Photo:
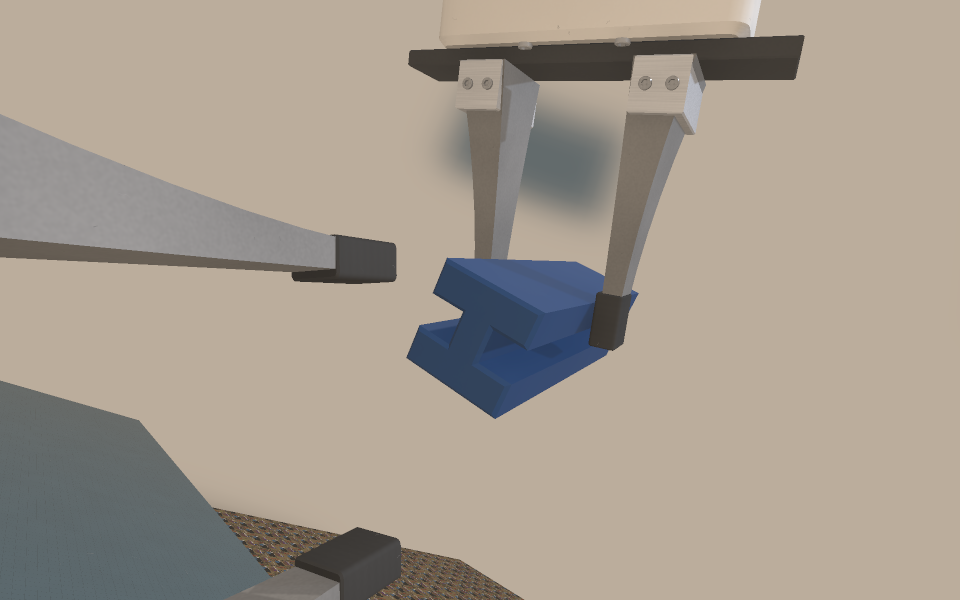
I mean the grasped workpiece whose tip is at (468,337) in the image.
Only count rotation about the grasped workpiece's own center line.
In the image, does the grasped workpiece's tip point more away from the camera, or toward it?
Toward
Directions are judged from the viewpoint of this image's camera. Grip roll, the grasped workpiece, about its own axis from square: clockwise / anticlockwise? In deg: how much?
Clockwise, 17°
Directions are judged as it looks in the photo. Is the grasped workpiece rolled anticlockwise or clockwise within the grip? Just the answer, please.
Clockwise
